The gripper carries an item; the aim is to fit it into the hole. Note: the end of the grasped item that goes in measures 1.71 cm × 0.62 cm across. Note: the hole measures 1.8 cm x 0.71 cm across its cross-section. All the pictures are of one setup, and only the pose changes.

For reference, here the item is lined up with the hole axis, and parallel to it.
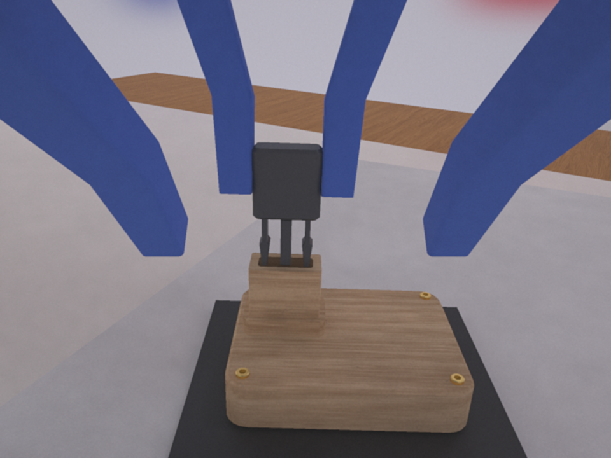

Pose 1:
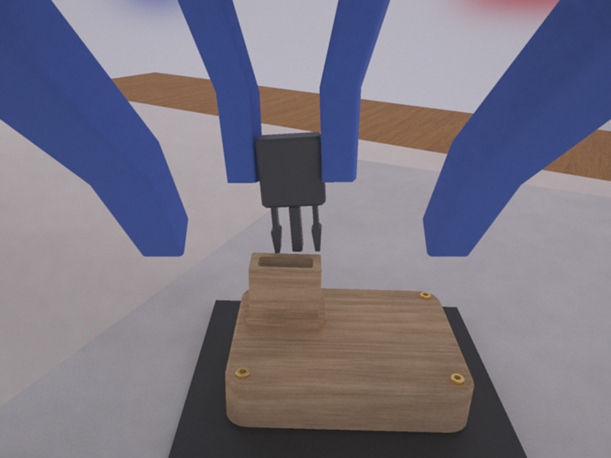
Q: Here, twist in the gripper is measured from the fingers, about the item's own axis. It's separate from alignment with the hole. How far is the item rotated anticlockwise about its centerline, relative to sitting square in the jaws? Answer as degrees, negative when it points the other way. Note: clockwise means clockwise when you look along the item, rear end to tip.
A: 9
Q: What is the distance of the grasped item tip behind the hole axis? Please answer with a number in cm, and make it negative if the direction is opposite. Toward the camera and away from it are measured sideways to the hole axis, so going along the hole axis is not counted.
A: 0.8
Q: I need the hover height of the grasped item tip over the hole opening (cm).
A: 0.1 cm

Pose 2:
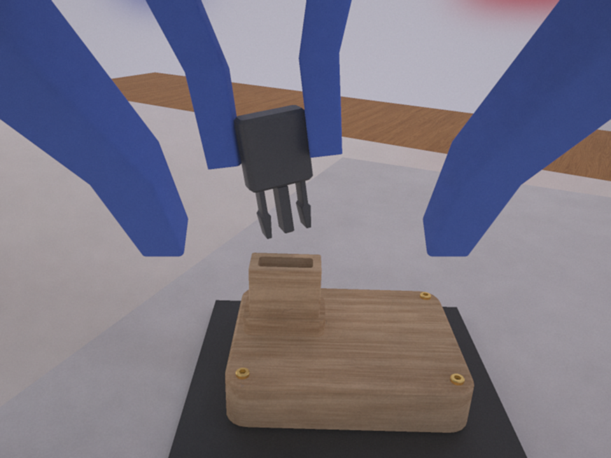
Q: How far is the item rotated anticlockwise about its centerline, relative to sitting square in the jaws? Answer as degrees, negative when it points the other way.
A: 21
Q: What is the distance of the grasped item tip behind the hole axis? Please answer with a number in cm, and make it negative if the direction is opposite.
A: 0.4
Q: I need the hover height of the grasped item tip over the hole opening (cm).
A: 1.0 cm

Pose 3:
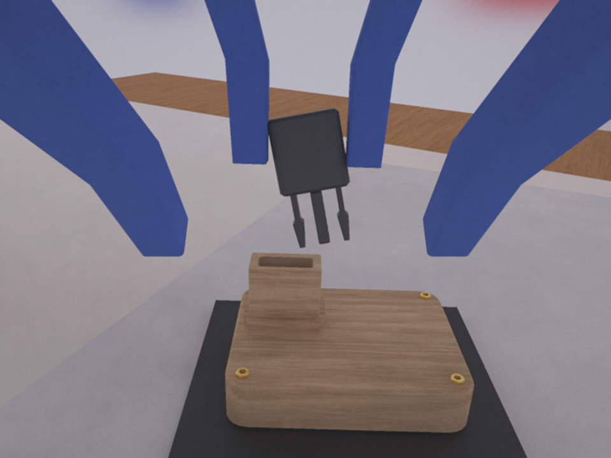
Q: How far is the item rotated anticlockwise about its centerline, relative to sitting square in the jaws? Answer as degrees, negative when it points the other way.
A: -1
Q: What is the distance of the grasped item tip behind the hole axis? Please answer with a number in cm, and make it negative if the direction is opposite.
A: -0.7
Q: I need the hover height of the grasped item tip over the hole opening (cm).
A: 1.2 cm

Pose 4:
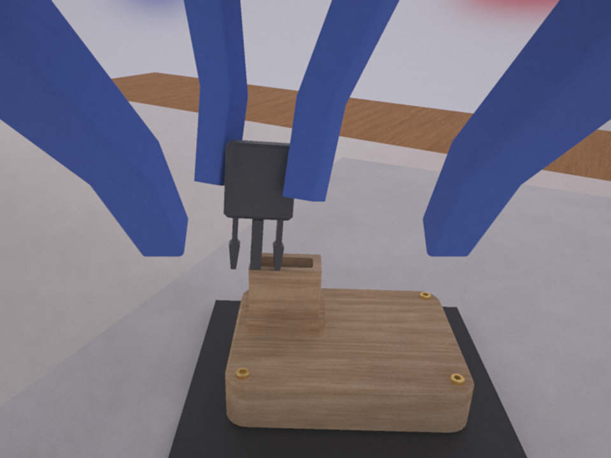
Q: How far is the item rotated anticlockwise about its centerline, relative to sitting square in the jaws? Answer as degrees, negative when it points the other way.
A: 31
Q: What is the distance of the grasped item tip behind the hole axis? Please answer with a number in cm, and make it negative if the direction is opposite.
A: -0.6
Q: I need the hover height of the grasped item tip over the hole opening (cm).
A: 0.2 cm

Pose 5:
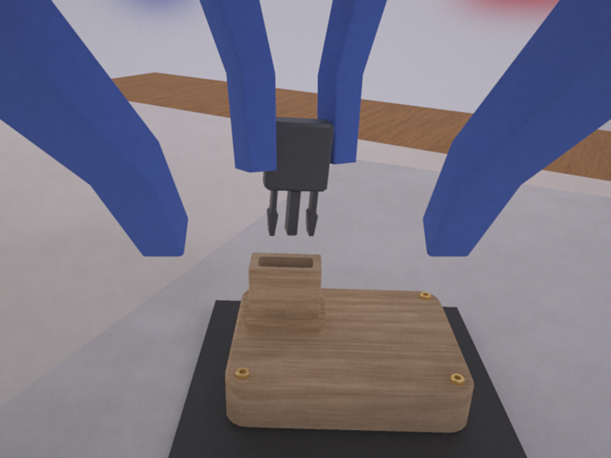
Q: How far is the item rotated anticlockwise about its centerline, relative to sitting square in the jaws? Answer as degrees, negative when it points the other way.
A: -22
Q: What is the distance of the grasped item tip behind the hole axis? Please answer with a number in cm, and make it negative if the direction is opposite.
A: 1.2
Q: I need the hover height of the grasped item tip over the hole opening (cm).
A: 0.5 cm

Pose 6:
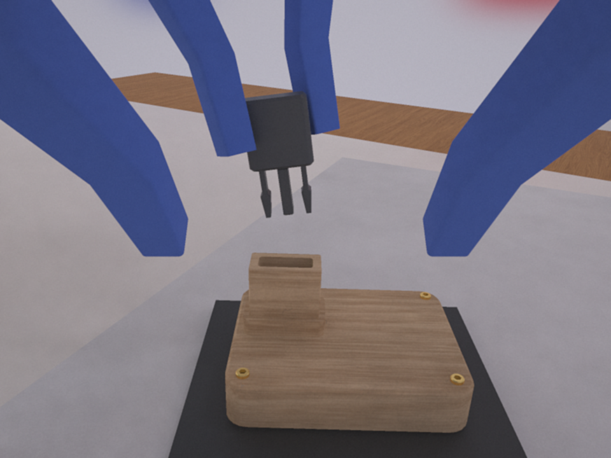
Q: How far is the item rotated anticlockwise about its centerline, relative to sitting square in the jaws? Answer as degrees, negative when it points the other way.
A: -30
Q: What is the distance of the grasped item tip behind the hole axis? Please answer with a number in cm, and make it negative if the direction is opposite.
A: 1.2
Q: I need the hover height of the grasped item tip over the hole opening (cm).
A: 1.3 cm

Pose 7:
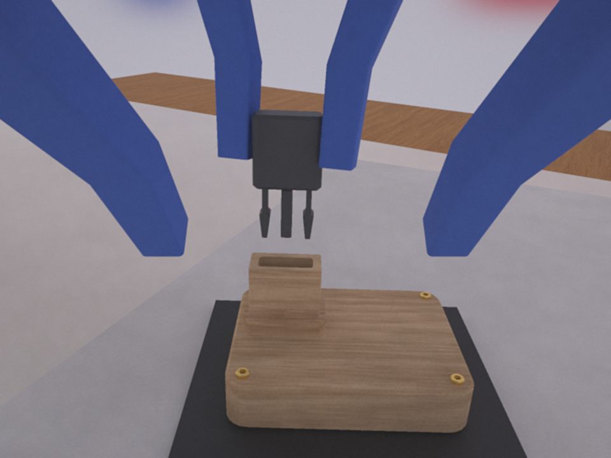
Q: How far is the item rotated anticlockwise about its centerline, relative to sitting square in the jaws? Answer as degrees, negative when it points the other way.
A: 14
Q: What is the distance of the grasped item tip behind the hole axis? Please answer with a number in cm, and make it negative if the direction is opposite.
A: 0.0
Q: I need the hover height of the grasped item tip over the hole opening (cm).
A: 1.0 cm
